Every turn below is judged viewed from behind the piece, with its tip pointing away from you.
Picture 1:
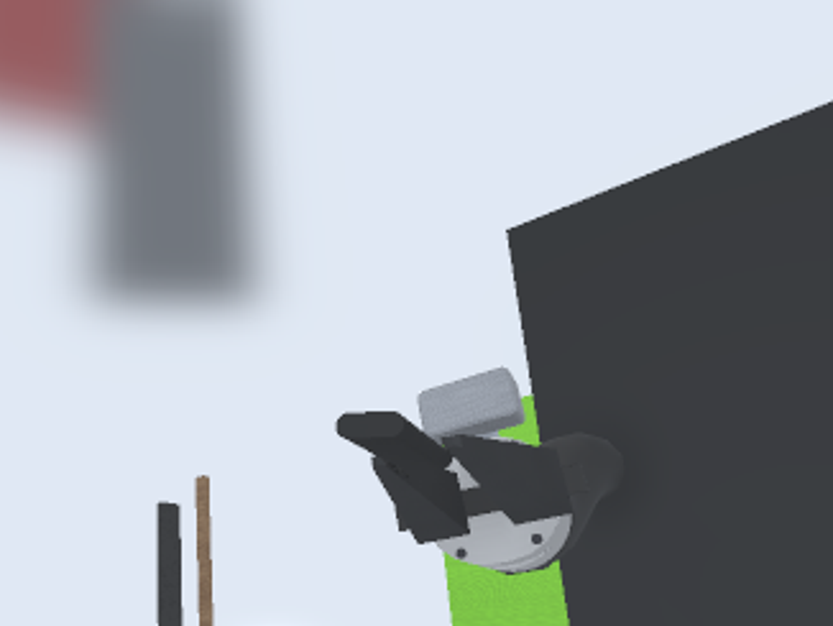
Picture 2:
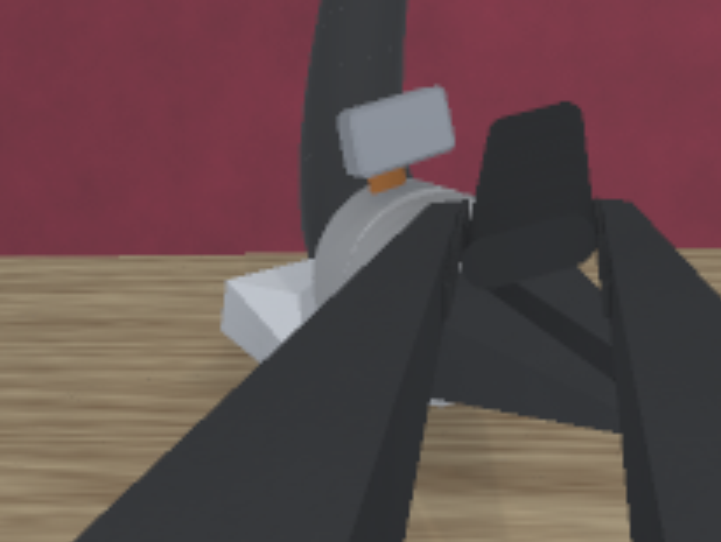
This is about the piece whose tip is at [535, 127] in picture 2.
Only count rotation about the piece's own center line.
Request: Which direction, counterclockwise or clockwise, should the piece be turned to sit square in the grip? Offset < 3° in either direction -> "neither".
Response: Clockwise
